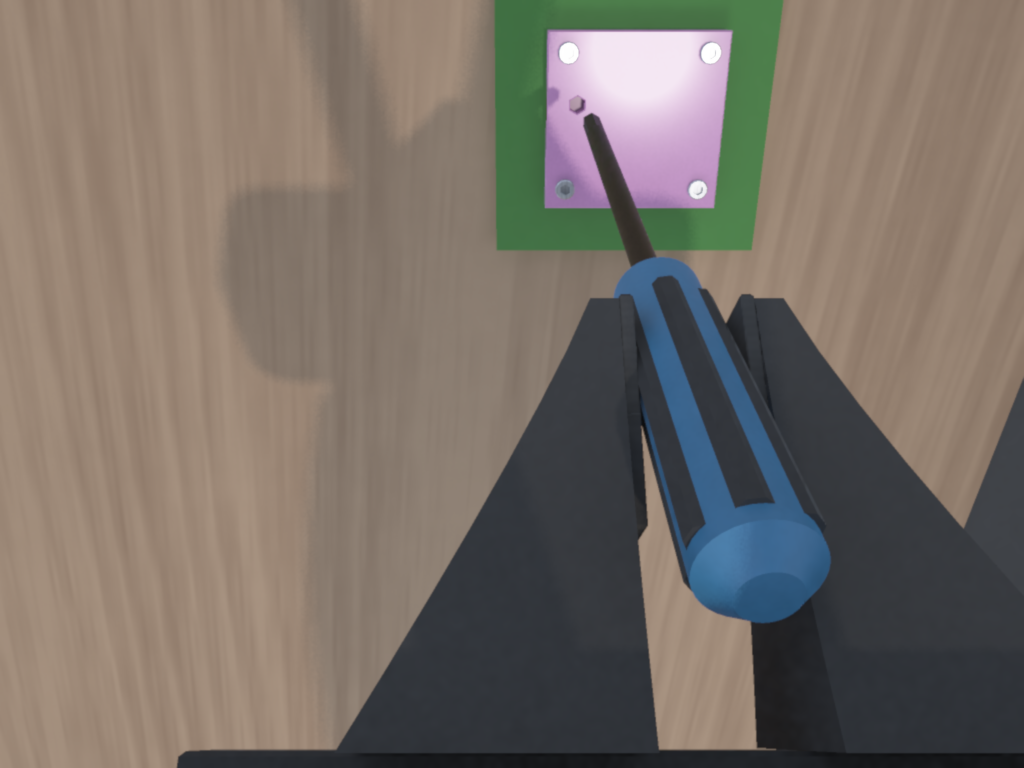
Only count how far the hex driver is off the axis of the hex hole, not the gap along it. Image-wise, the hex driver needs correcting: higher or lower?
Lower

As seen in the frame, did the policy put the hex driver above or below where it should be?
Above

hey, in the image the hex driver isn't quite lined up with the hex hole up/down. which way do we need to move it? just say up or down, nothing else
down

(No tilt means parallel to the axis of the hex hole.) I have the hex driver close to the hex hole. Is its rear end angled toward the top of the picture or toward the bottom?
Bottom

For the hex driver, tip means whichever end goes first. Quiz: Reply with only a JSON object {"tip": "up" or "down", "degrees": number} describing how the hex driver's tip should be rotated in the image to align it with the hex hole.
{"tip": "down", "degrees": 8}

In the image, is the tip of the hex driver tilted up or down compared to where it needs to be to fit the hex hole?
up
